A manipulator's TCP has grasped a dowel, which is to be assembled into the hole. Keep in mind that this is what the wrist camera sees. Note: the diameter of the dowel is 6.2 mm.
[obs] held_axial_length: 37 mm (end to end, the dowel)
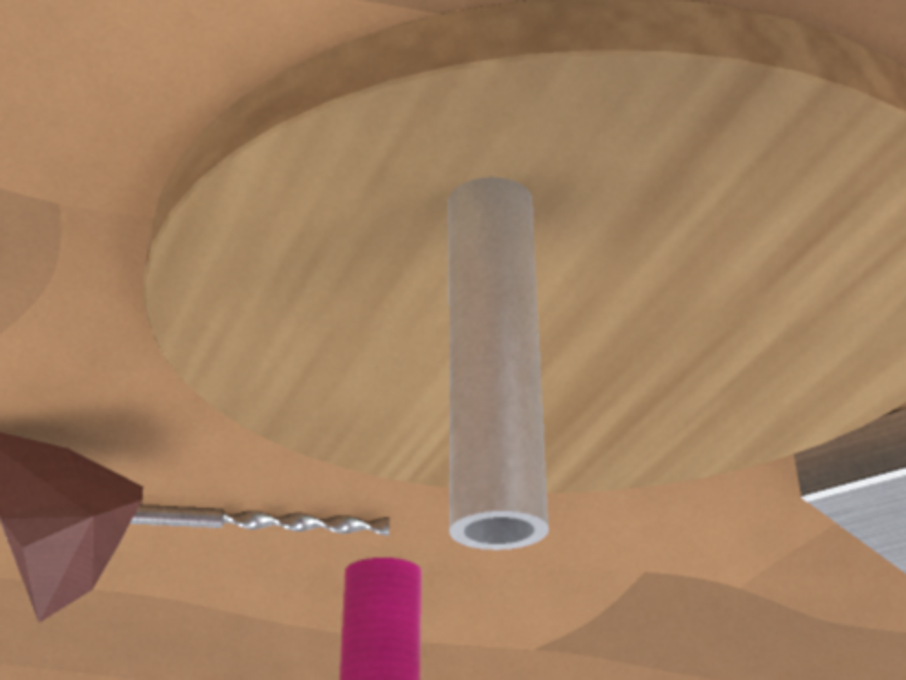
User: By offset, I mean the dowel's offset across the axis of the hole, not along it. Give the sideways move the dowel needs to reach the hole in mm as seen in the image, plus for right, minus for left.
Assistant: +10 mm
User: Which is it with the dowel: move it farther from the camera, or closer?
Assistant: Move it farther from the camera, 17 mm.
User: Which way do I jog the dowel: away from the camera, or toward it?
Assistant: away
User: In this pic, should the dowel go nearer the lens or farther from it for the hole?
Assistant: Farther
